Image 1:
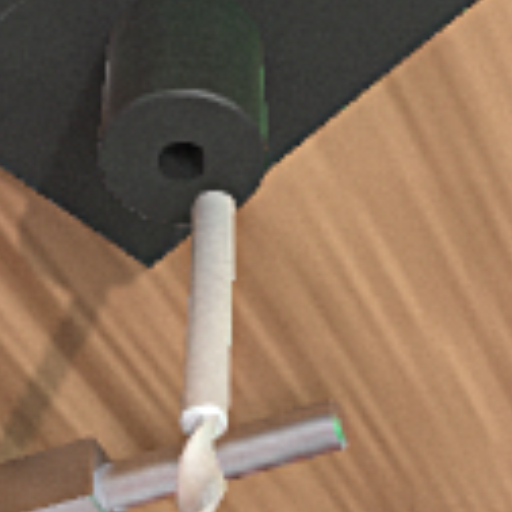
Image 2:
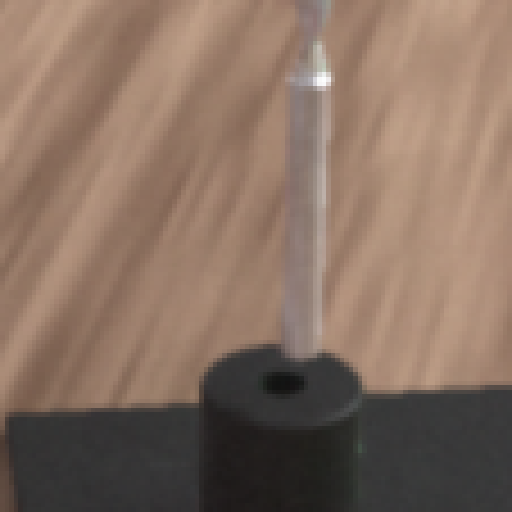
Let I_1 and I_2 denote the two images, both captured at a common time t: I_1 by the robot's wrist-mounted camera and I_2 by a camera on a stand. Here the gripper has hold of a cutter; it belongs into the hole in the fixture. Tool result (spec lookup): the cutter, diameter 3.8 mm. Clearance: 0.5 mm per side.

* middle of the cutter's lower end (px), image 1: [214, 204]
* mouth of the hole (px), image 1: [182, 161]
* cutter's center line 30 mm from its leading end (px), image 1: [203, 432]
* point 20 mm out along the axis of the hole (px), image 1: [179, 300]
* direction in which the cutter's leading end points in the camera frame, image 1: [0.04, -0.72, 0.69]
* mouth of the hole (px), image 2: [282, 383]
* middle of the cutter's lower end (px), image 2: [300, 353]
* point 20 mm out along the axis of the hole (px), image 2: [287, 204]
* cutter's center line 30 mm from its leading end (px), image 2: [309, 68]
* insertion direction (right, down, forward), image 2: [0.03, 0.86, 0.51]
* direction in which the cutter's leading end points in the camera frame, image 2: [0.03, 0.88, 0.47]
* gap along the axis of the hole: 5 mm
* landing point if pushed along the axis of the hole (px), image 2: [298, 398]
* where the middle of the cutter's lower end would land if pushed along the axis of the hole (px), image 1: [214, 172]

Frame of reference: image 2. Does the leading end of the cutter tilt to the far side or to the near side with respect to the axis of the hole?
near side

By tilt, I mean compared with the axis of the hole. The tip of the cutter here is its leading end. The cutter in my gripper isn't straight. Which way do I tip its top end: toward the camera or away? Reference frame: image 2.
Toward the camera.

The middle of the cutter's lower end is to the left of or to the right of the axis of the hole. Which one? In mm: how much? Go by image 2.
right, 2 mm

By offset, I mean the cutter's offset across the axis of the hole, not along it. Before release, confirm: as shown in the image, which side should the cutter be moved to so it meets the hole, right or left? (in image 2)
Left

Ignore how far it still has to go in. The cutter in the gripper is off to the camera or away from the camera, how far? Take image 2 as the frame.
To the camera, 3 mm.

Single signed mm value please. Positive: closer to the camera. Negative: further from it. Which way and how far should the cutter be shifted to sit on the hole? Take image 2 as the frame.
-3

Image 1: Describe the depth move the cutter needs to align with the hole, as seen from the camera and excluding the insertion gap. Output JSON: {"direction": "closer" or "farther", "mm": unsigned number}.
{"direction": "closer", "mm": 1}

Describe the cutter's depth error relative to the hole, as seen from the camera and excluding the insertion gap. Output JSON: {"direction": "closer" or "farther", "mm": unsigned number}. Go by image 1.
{"direction": "farther", "mm": 1}

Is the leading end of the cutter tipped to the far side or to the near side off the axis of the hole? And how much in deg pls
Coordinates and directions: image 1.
far side, 2°

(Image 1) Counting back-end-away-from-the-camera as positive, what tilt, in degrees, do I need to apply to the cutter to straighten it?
2 degrees
